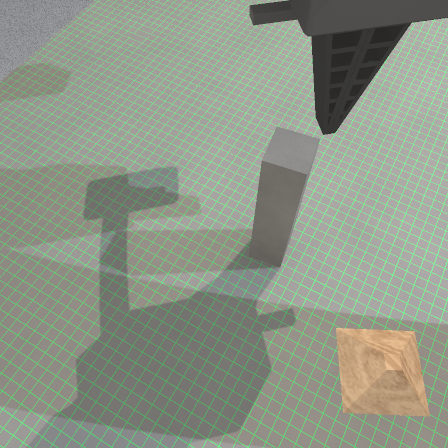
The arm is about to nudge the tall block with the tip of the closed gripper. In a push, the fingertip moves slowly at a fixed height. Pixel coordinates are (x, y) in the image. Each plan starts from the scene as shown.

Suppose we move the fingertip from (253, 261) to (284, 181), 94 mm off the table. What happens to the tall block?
It starts to tip over.

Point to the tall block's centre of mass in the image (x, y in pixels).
(278, 207)

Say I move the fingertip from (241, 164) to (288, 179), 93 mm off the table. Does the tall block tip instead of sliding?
Yes
